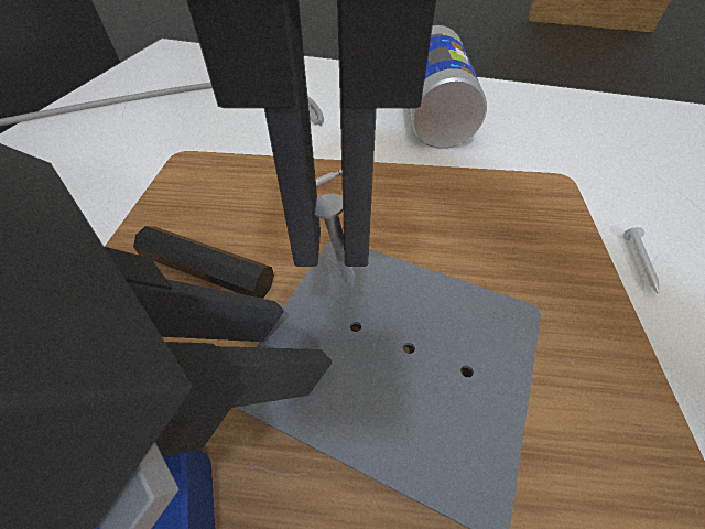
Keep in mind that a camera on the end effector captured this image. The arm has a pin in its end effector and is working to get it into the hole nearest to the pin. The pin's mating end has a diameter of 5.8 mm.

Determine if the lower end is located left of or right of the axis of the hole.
left
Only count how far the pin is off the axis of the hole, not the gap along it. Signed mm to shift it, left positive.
-2.2 mm
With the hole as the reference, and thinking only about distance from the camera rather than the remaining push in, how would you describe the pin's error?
Further from the camera than the target
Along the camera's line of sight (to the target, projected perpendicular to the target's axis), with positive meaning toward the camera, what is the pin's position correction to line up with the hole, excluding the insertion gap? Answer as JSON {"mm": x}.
{"mm": 2.3}
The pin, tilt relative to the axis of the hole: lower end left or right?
right
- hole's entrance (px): [355, 326]
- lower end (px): [351, 288]
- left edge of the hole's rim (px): [349, 326]
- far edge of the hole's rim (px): [355, 321]
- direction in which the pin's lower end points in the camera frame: [0.16, 0.63, 0.76]
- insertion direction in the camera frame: [0.00, 0.64, 0.77]
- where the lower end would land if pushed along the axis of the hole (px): [351, 322]
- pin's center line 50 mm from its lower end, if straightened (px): [351, 210]
